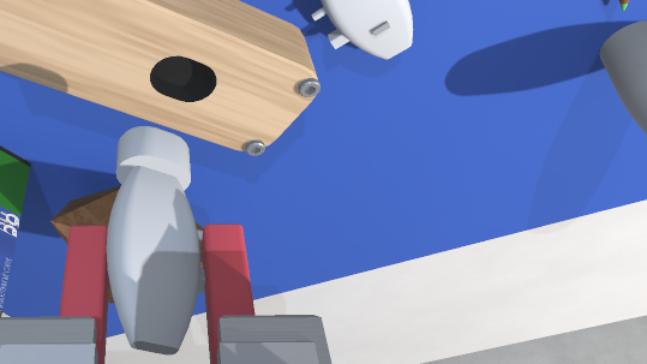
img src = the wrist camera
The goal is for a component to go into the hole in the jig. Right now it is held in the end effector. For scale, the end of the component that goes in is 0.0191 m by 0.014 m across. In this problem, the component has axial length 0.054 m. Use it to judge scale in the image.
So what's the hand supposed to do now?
Move the component 9.3 mm right and 6.7 mm to the far side. Then guide it straight in.
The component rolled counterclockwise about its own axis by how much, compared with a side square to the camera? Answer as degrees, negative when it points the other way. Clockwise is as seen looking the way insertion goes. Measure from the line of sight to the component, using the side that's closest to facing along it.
-26
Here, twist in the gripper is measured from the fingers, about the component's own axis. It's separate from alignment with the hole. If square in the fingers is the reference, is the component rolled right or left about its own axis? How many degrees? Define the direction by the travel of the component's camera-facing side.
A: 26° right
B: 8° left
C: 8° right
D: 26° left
A
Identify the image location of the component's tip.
(153, 146)
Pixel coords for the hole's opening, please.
(183, 80)
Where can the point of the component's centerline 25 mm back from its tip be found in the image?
(153, 225)
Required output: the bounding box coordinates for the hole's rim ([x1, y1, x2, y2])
[149, 56, 216, 102]
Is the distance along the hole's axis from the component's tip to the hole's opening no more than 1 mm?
No
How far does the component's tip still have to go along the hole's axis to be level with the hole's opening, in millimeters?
34.4 mm
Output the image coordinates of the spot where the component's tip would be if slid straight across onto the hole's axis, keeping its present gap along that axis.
(188, 162)
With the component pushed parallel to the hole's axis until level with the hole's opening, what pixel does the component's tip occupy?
(152, 64)
